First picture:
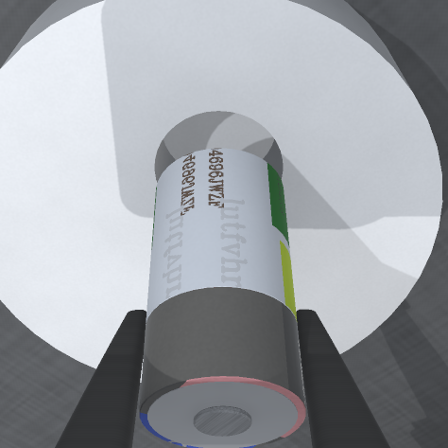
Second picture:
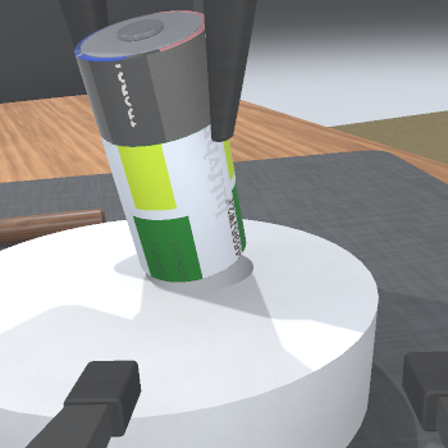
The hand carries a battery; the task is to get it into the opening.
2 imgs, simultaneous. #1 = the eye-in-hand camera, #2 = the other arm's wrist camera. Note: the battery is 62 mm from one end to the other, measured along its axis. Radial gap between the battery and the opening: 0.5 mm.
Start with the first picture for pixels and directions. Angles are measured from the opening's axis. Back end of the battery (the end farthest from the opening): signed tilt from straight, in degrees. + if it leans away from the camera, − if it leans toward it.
14°
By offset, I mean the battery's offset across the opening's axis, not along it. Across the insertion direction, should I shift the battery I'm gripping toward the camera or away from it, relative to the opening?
I should shift it toward the camera.
